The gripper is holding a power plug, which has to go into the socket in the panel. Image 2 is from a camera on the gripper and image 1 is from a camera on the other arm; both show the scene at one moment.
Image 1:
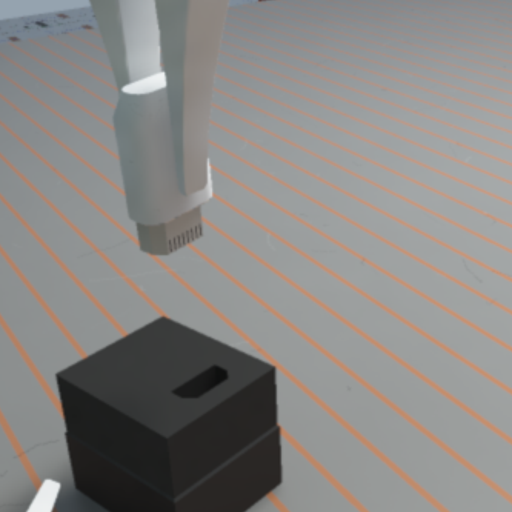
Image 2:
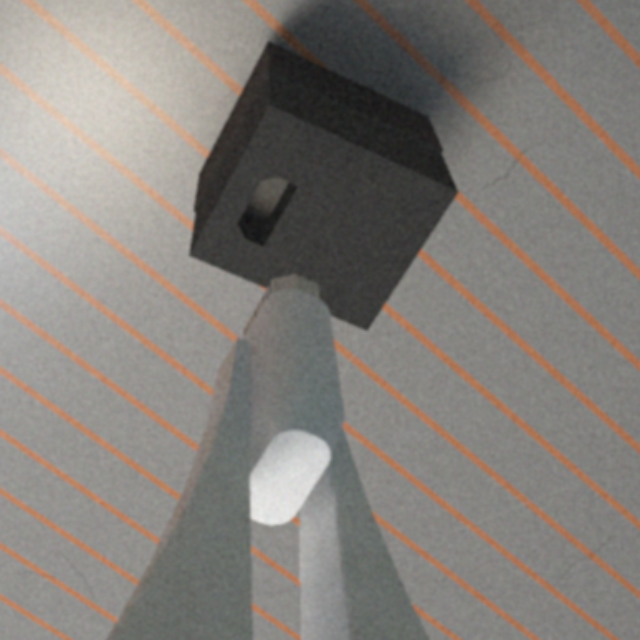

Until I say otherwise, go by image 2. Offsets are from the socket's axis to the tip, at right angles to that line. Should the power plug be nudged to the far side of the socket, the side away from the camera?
Yes
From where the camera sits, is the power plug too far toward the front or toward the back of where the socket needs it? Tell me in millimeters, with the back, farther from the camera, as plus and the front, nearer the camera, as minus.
-4.5 mm
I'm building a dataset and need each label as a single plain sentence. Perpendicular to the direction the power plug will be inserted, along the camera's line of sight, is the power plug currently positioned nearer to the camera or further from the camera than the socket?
It is positioned nearer to the camera.
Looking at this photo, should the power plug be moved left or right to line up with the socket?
It should be moved left.
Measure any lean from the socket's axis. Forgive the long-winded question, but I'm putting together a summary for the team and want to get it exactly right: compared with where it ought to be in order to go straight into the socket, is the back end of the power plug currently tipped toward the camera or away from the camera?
Toward
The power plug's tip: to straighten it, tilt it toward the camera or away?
Toward, by 3°.
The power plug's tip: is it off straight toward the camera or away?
Away, by 3°.
